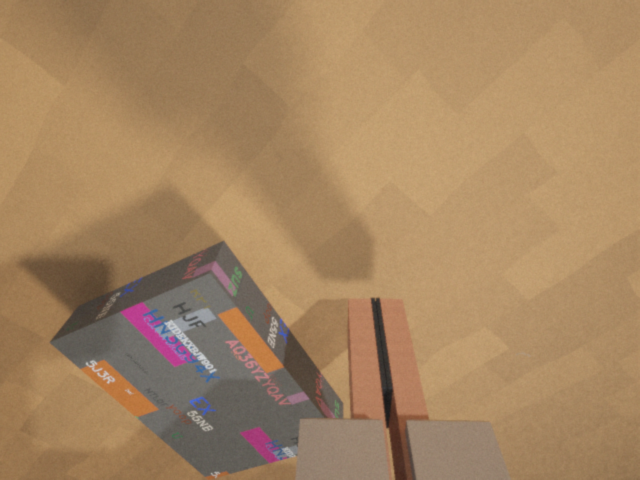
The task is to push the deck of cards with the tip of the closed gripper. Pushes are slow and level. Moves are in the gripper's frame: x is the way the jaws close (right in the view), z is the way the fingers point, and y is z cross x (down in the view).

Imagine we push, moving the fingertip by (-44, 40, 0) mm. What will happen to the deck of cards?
It slides, and turns clockwise by about 30° (seen from above).

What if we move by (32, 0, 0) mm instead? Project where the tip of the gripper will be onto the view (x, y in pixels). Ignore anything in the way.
(480, 317)

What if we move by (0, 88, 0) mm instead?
(362, 476)
